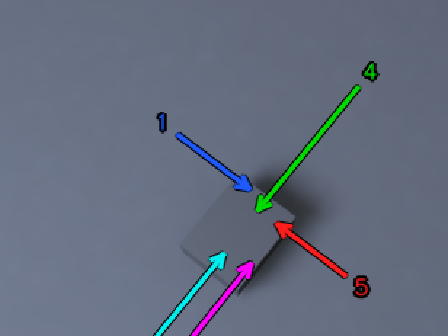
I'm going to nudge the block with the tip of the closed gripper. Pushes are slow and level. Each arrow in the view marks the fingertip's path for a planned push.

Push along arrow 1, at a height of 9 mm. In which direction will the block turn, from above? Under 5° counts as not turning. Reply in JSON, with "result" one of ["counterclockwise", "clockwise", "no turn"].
{"result": "clockwise"}

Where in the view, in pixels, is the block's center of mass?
(238, 235)

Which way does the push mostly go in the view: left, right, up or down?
right

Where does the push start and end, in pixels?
From (178, 135) to (249, 188)
